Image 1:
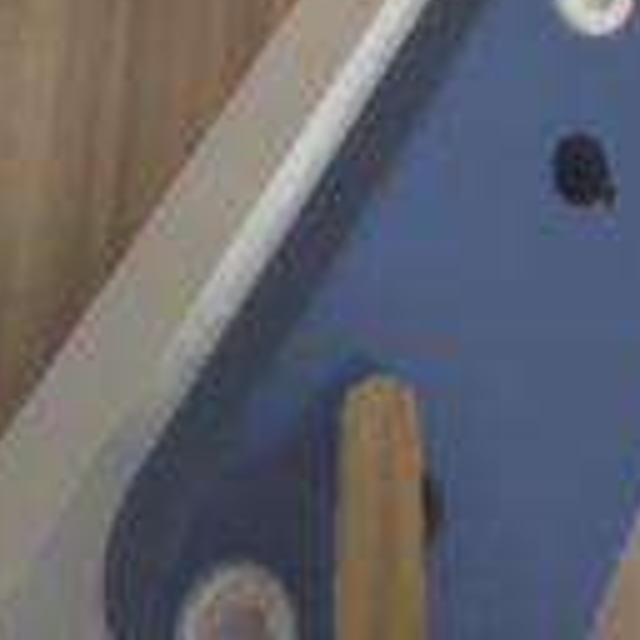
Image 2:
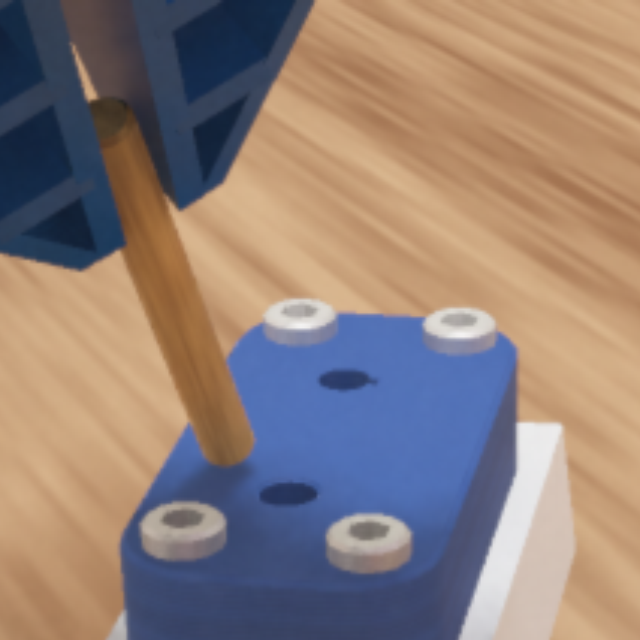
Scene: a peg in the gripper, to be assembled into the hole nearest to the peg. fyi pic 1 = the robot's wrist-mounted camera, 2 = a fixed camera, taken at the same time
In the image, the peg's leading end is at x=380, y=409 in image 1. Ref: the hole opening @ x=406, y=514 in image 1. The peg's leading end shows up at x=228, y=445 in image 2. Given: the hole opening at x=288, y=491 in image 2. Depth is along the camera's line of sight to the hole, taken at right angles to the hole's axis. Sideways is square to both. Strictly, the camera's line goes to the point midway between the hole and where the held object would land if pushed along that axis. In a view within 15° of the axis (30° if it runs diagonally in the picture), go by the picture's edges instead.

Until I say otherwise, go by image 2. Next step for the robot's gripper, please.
Swing the peg's back end 10 degrees right and 32 degrees to the far side, pivoting on its leading end. Move the peg 4.6 mm right and 4.3 mm to the near side. Then guide it straight in.
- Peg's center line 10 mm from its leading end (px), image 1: x=380, y=542
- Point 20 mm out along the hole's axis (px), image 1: x=576, y=618
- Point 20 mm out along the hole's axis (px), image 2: x=276, y=255
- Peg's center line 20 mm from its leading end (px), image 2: x=173, y=303
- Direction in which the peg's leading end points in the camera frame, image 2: [0.10, 0.44, 0.89]
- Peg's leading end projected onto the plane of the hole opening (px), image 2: x=230, y=470
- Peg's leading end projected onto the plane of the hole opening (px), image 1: x=365, y=402
